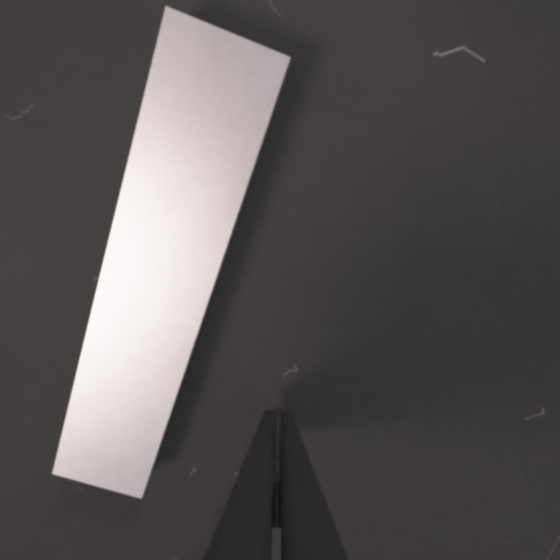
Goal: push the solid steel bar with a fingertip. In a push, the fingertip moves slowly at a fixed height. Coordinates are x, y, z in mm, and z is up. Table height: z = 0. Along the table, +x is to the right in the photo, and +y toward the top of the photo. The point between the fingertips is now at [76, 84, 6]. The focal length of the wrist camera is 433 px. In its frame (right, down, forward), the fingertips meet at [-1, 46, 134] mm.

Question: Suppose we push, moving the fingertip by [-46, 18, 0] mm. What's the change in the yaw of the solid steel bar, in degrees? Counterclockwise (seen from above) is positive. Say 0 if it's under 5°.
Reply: -18

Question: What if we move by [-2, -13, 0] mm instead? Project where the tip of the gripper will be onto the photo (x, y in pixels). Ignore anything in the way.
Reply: [270, 461]
